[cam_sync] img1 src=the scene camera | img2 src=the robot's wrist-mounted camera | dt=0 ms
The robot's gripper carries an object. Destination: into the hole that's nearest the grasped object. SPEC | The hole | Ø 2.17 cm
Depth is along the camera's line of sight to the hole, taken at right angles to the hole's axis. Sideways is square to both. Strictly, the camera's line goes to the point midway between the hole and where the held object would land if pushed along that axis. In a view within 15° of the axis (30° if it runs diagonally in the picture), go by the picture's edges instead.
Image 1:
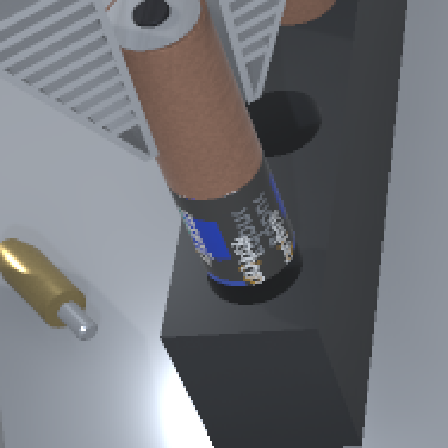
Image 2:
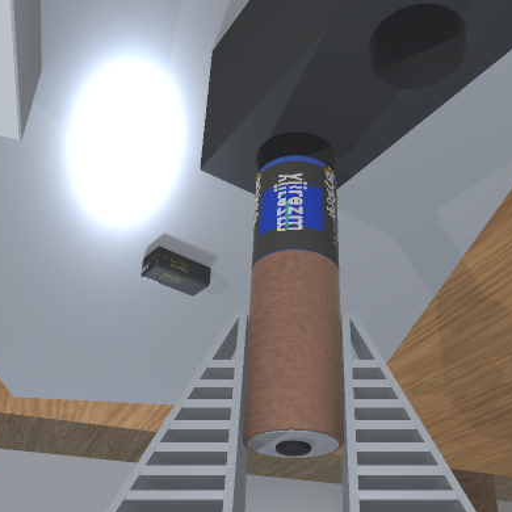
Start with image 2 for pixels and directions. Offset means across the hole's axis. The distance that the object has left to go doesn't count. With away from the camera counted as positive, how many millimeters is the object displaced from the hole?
0.8 mm
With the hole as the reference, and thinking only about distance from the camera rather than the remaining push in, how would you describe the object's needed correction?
Closer to the camera
